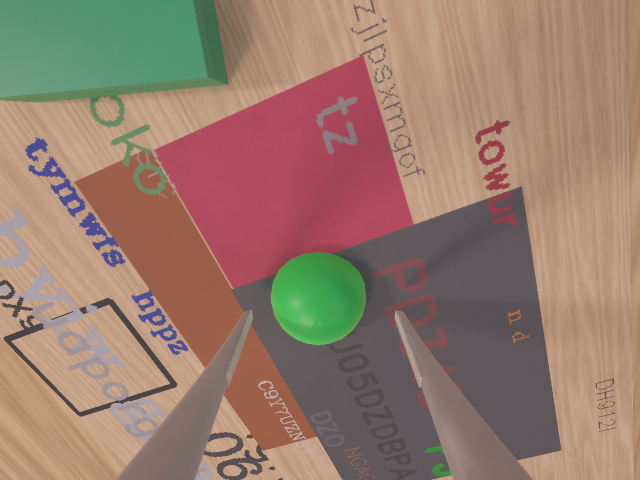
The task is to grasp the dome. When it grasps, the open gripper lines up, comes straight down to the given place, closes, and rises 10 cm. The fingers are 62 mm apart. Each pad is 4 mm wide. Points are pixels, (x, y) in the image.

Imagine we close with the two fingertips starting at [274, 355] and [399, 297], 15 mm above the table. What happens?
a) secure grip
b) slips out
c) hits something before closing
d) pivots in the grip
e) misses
b
